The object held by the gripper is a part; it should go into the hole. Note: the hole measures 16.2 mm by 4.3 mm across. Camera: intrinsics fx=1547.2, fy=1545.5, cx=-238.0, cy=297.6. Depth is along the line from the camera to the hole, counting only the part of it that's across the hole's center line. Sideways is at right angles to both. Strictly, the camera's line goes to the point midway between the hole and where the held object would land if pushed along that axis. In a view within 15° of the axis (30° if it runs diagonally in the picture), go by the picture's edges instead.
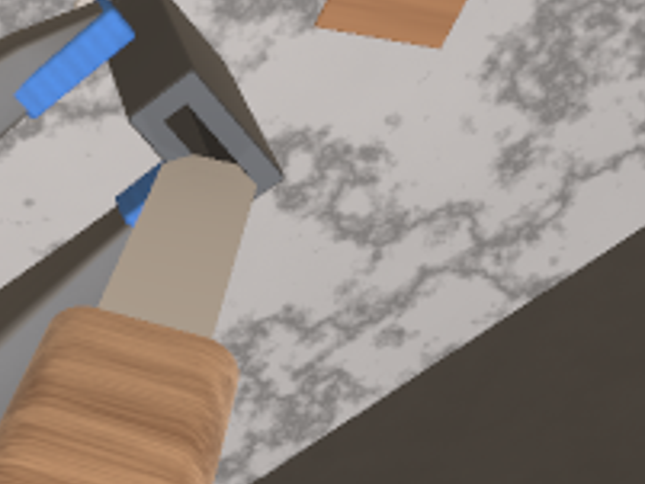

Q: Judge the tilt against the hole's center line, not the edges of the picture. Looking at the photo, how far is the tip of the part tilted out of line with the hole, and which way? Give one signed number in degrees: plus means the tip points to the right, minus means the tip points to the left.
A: 13.9°
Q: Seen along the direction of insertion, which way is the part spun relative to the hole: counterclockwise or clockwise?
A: It's spun counterclockwise.
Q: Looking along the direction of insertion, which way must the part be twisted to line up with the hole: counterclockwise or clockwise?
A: clockwise
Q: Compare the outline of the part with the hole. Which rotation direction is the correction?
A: Clockwise
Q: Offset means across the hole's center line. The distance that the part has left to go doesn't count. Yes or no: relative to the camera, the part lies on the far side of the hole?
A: Yes
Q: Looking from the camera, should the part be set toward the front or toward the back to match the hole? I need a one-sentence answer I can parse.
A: It should be set toward the front.
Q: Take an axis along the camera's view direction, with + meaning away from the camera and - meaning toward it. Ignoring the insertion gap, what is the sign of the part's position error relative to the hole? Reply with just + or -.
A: +
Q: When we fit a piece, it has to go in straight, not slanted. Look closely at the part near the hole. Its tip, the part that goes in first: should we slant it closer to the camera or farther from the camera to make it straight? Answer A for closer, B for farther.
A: A
